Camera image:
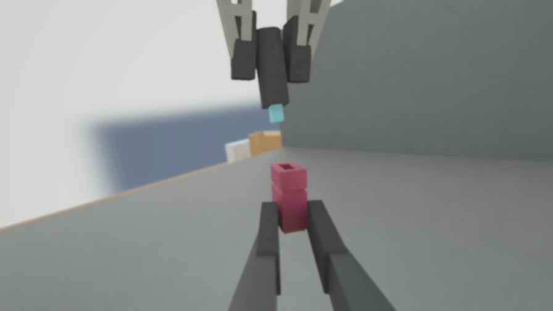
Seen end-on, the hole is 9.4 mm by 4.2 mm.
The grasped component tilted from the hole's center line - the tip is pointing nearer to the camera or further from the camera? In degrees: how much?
4.3° nearer
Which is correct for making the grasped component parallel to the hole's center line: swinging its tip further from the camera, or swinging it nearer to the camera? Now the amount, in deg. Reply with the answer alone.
4.3° further
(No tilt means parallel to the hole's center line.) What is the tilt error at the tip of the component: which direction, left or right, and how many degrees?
Right, 5.2°
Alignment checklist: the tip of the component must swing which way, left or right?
left
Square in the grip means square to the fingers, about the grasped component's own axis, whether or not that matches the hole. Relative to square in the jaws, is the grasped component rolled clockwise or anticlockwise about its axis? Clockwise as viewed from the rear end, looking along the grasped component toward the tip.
clockwise
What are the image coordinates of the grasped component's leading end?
x=277, y=121
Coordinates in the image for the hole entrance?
x=287, y=166
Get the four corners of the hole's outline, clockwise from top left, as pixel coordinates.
x=278, y=164, x=289, y=163, x=296, y=168, x=285, y=169
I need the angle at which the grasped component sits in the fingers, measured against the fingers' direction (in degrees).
13.4
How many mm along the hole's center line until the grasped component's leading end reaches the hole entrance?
16.7 mm
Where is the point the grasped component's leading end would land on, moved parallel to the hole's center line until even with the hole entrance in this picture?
x=278, y=165
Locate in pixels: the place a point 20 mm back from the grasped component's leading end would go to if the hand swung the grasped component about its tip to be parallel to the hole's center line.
x=274, y=65
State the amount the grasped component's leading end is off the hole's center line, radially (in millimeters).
3.9
